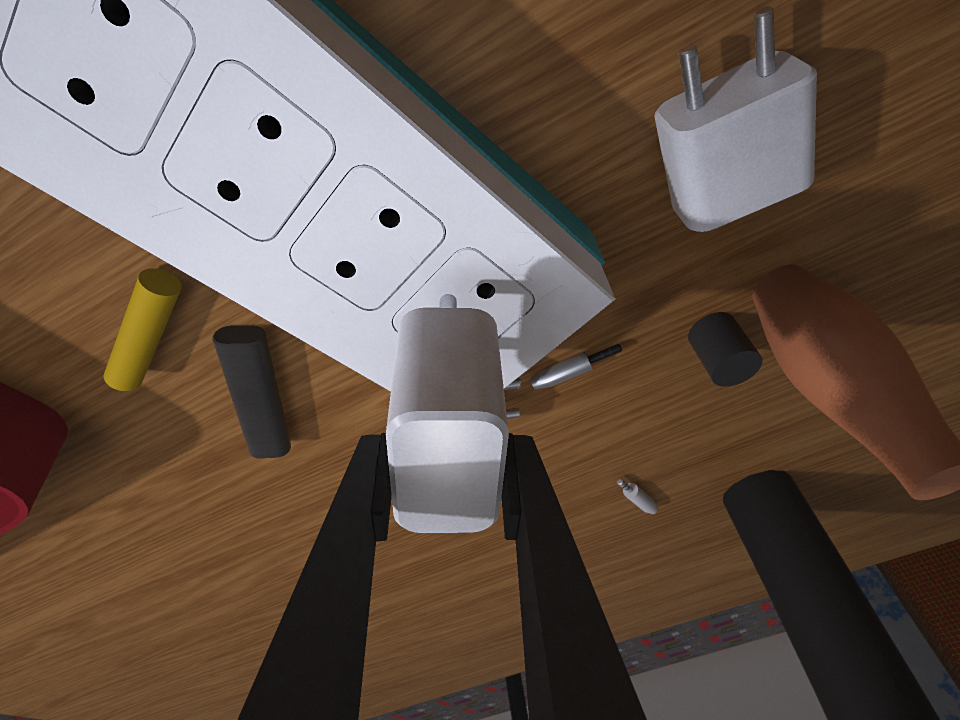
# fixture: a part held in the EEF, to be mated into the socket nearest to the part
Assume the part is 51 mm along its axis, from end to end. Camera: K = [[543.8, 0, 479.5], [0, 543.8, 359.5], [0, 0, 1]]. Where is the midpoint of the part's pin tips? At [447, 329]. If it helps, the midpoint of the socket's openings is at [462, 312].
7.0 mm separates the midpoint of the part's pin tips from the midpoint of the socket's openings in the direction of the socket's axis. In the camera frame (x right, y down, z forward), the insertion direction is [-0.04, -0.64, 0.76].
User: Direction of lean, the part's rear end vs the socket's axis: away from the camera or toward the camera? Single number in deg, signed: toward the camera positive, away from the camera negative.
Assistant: 0.0
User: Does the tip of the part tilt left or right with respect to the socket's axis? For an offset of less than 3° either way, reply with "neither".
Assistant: neither
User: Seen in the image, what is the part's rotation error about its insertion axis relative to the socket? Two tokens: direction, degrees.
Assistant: anticlockwise 39.8
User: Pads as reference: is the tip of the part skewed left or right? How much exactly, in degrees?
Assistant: Left, 0.3°
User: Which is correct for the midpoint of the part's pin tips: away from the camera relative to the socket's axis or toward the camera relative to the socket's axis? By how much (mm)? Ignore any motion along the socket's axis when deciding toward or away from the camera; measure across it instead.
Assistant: 0 mm
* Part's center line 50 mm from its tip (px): [447, 480]
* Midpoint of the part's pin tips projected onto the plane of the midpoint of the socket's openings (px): [448, 314]
